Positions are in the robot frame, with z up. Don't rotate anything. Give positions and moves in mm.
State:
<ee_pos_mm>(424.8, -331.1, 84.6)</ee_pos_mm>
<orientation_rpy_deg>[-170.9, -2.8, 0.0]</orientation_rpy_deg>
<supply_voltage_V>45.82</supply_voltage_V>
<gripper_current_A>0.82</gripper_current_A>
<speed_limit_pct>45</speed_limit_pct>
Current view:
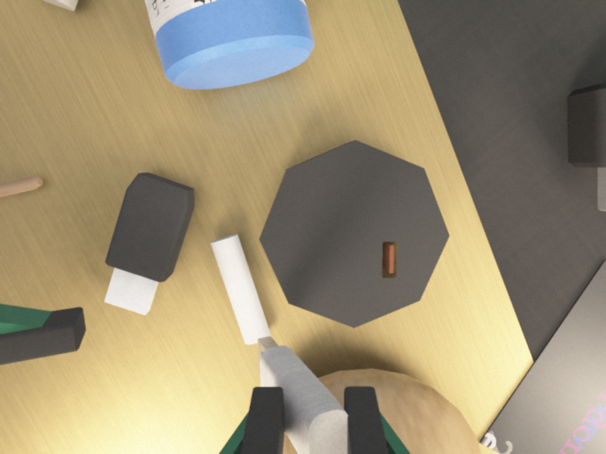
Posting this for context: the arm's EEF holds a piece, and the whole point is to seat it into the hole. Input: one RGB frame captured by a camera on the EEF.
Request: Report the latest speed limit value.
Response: 45%
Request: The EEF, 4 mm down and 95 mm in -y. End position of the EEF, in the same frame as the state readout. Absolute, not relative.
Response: (424.8, -426.1, 80.6)
